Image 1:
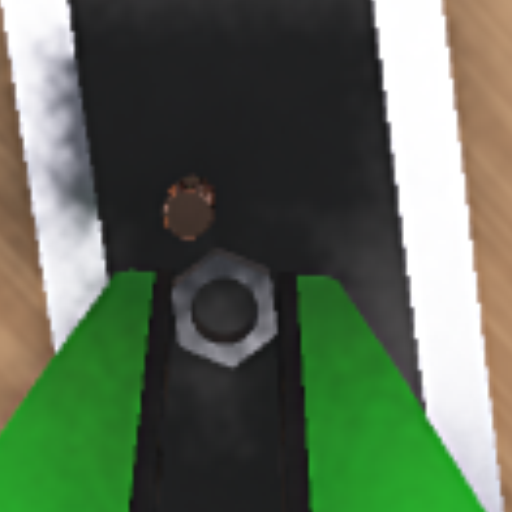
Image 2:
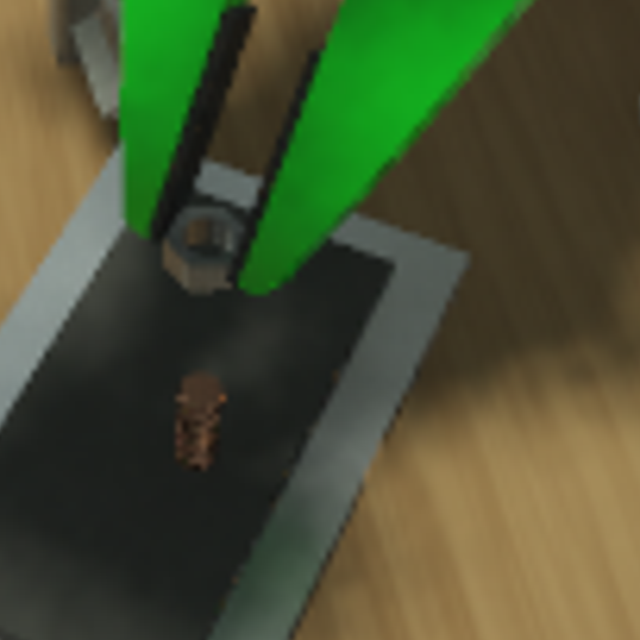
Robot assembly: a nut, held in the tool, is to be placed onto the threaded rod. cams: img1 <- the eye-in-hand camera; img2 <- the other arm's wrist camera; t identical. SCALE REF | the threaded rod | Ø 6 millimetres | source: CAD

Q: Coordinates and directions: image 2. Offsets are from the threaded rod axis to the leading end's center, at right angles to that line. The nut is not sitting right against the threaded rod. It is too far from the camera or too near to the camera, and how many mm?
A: Too far from the camera, by 7.8 mm.
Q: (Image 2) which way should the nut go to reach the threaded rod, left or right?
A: right
